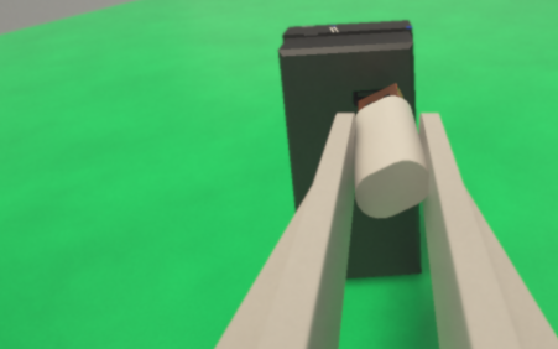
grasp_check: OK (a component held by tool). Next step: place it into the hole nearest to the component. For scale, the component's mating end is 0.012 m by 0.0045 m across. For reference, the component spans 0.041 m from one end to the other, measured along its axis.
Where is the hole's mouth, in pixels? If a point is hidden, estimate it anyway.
[373, 97]
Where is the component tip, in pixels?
[380, 98]
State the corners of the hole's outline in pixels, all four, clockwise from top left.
[352, 91], [393, 88], [394, 103], [353, 106]
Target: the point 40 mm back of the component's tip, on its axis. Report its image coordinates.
[392, 186]
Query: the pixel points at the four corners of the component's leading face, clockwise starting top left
[357, 101], [395, 82], [402, 95], [364, 114]
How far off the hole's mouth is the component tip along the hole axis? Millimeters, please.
8.4 mm
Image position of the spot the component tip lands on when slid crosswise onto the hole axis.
[374, 109]
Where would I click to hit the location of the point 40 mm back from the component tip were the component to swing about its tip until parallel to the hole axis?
[387, 181]
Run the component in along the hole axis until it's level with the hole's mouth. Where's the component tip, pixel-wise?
[379, 87]
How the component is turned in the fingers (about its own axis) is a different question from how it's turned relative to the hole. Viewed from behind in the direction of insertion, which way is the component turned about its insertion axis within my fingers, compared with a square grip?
Anticlockwise
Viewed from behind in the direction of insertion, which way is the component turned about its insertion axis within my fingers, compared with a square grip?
Anticlockwise
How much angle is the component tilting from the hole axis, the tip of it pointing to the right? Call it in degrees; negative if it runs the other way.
-1.3
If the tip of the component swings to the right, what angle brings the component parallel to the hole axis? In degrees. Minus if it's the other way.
1.3
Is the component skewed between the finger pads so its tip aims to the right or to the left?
Left
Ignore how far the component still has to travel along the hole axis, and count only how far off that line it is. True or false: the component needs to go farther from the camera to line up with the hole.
True
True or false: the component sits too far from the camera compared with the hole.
False
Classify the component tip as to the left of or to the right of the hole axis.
Right
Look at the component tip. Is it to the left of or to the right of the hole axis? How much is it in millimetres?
Right, 1.9 mm
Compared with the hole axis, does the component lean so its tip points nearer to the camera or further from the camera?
Nearer
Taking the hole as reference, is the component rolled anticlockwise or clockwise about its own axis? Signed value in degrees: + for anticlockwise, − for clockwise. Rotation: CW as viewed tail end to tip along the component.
23.6
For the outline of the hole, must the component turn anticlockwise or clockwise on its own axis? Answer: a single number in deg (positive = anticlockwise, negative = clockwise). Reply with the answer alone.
-23.6
